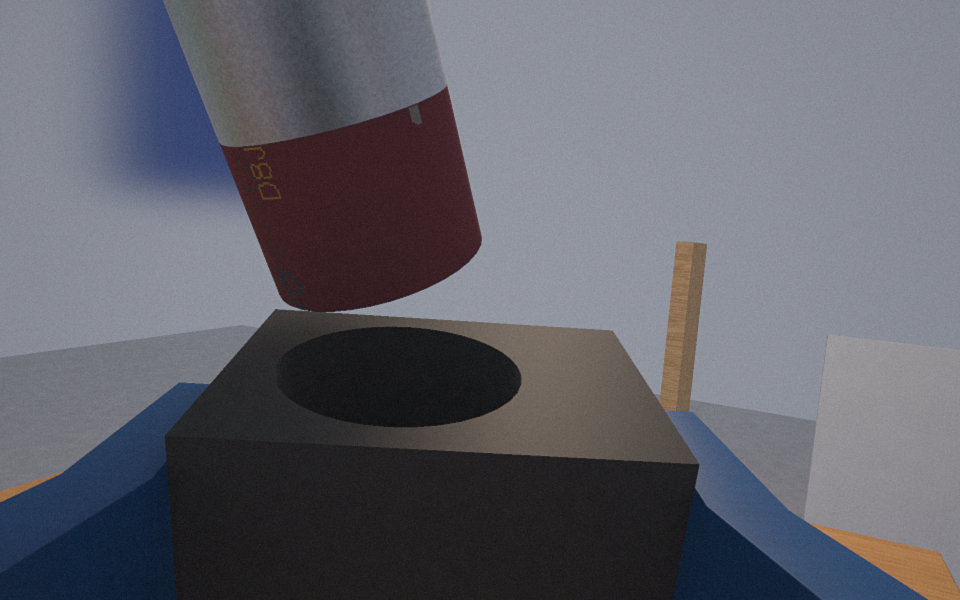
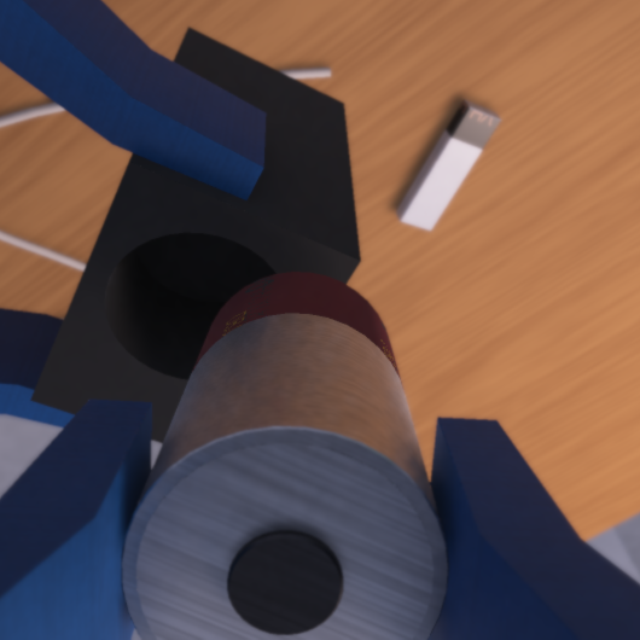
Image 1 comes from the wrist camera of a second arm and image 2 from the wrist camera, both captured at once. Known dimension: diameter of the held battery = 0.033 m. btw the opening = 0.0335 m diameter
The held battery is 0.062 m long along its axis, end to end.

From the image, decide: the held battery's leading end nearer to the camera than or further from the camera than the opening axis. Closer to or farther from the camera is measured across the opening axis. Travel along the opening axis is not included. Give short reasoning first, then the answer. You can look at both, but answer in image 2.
Image 2: tip at (298, 362), opening at (198, 311)
Image 1: tip at (381, 261), opening at (400, 368)
Let g be the gap along the axis, d the offset away from image 2's camera, and s the offset to the right in image 2
s ≈ 18.7 mm
In image 2 it looks 5.5 mm out along the axis: 0.6 g + 0.8 d - 0.09 s = 5.5
In image 1 it looks 16.8 mm out along the axis: 0.92 g + 0.11 d + 0.39 s = 16.8
Solving: g = 10.2 mm, d = 1.3 mm
=> Further
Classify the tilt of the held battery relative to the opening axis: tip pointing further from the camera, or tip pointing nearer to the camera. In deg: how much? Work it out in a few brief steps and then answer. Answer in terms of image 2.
Tip at (298, 362)
50 mm back along its center line: (289, 518)
If it were straight, that would be at (294, 625)
The difference has a component of 86.2 px nearer to the camera
At about 5.35 px/mm, that's 86.2 / 5.35 = 16.1 mm
Its rear end leans asin(16.1 / 50) = 19° that way, so its tip points further from the camera
=> 19° further
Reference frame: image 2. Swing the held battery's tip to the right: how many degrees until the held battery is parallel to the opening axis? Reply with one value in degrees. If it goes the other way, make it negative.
-3
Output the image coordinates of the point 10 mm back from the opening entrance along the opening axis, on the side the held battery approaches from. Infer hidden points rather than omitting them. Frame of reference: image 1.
(404, 299)
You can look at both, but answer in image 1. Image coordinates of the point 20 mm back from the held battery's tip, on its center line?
(343, 138)
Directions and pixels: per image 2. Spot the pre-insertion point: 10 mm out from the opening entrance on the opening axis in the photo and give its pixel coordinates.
(191, 345)
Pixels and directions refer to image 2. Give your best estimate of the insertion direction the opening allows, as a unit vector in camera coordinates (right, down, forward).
[-0.03, -0.55, 0.83]
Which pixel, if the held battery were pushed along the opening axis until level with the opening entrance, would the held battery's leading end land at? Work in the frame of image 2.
(299, 326)
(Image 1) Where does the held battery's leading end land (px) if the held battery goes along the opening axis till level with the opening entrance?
(379, 322)
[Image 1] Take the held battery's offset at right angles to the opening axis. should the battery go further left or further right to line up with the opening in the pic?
further right
